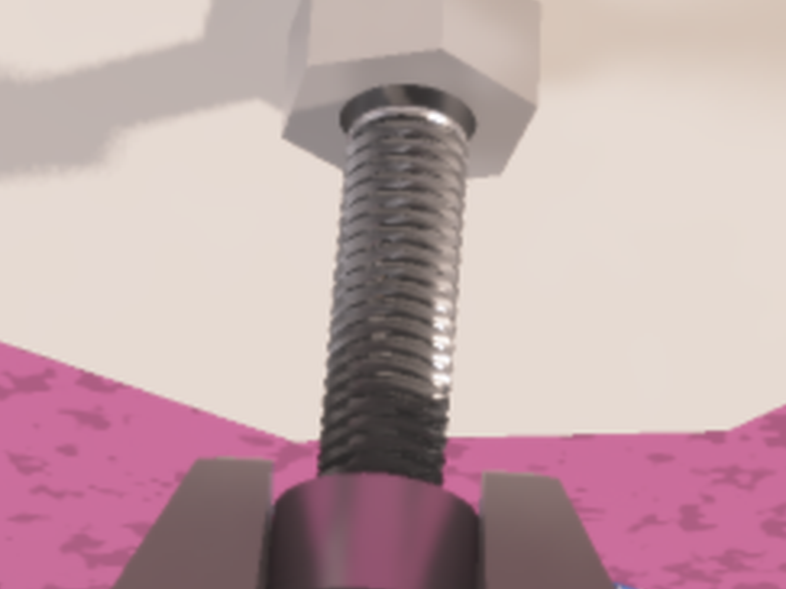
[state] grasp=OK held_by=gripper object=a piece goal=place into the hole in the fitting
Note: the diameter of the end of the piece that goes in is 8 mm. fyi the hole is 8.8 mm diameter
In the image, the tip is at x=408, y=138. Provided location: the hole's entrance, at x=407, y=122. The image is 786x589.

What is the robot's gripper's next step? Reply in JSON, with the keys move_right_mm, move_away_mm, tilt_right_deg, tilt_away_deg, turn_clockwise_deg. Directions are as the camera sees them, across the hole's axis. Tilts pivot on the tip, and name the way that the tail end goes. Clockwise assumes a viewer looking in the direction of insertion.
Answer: {"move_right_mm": -0.1, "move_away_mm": 0.0, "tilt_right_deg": 2, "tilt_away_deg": 1, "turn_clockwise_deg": 0}
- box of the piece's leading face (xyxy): [348, 103, 467, 171]
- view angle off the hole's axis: 57°
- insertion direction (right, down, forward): [0.04, -0.93, 0.37]
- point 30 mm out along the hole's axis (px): x=386, y=554
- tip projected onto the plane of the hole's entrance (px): x=409, y=122
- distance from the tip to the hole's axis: 0.1 mm
